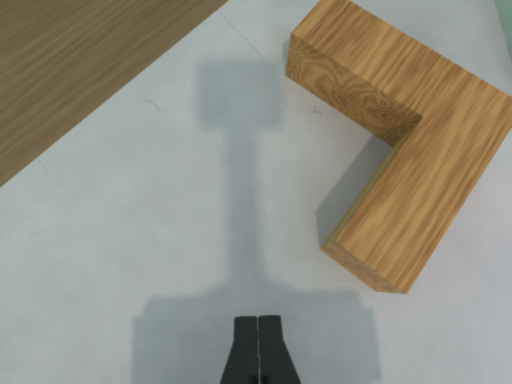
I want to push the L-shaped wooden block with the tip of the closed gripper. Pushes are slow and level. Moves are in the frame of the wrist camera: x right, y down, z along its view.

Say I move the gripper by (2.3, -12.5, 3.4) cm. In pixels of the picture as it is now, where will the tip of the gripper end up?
(305, 33)

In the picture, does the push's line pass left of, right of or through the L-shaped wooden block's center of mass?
Left of it

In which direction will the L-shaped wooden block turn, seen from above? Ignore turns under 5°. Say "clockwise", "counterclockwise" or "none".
clockwise
